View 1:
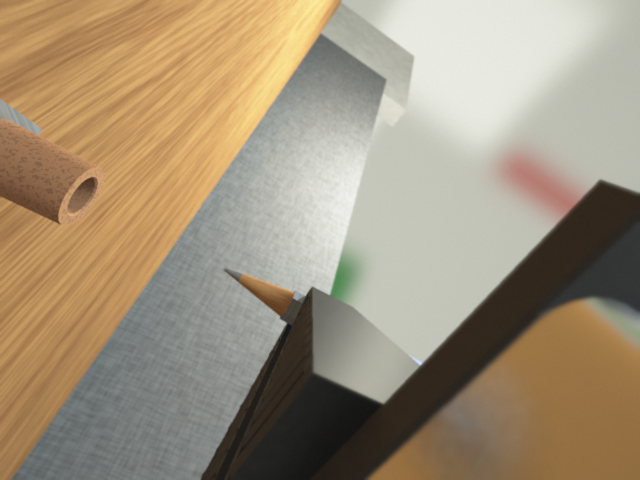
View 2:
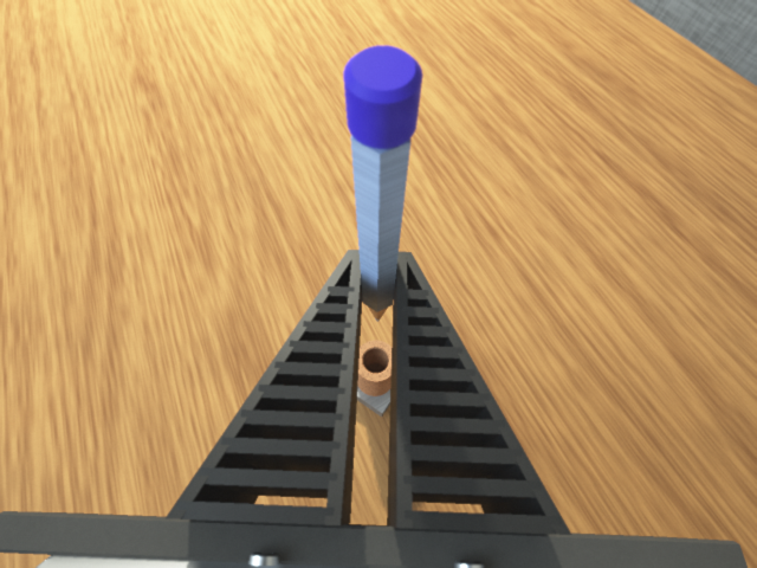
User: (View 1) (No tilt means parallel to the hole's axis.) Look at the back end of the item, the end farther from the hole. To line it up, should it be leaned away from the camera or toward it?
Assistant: Away
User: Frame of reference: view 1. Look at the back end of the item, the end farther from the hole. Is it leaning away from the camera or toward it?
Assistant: Toward it
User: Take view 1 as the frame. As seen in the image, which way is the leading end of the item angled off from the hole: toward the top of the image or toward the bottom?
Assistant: top
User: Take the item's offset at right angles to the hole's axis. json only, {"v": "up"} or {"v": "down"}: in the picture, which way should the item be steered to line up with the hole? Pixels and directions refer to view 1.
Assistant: {"v": "up"}
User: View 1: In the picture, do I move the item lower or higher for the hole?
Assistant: Move it higher in the picture.
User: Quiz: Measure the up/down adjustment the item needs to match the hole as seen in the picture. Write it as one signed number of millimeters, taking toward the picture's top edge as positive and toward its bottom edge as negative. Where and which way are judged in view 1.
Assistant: +0.6 mm
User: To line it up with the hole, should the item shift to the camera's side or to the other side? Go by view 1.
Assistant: the other side
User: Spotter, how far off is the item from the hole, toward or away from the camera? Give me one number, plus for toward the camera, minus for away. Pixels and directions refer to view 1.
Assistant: +0.9 mm
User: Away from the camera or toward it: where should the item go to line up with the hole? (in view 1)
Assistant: Away from it
